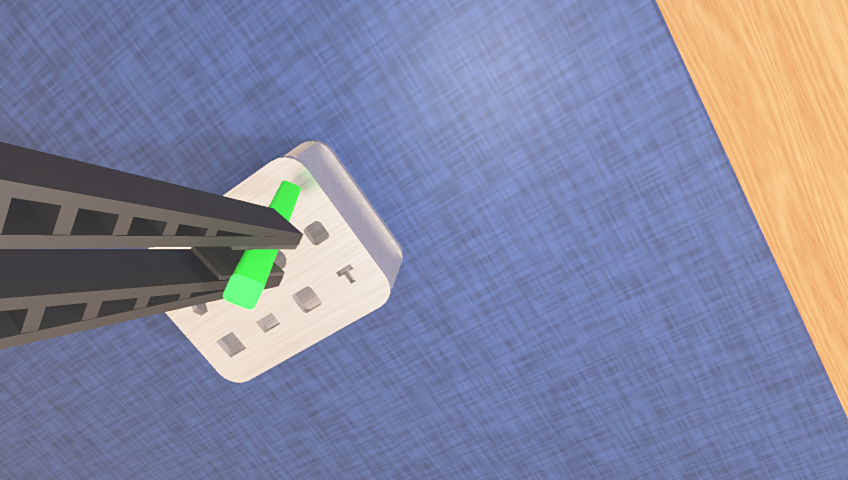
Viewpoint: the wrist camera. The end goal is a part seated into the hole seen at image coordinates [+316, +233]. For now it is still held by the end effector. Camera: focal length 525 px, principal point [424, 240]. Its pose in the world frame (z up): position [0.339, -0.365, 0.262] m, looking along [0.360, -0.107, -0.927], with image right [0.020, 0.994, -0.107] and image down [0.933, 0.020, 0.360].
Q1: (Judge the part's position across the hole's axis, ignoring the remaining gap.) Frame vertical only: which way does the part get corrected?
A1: Toward the bottom
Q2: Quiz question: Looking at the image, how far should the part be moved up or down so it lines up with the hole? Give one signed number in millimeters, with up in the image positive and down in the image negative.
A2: -19 mm
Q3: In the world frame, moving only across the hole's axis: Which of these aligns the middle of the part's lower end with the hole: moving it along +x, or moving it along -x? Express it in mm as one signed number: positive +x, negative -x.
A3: 19
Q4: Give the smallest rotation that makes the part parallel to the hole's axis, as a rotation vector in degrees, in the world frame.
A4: [12, -1, 0]
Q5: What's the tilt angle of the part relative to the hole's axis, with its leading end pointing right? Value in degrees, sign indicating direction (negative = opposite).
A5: -12
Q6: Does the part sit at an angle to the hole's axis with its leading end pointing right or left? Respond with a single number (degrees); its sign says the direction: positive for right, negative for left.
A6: -12
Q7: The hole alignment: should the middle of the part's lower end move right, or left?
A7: right
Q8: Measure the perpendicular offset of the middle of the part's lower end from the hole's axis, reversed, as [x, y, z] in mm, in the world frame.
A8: [19.0, 6.7, 0.0]
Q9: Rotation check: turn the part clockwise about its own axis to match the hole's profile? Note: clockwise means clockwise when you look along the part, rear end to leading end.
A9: yes
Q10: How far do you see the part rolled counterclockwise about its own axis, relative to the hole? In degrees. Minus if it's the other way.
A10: 28
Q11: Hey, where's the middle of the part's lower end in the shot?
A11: [288, 192]
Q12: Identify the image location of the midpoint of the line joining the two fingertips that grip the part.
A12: [276, 247]
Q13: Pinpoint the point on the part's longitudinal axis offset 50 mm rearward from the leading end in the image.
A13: [266, 241]
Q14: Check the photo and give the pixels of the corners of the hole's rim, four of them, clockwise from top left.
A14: [301, 229], [318, 219], [331, 236], [314, 247]
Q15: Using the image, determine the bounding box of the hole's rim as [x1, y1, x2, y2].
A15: [301, 219, 331, 247]
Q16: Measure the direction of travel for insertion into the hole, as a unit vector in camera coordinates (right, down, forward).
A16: [0.11, -0.36, 0.93]
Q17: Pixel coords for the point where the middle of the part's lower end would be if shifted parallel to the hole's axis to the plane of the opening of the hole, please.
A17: [294, 187]
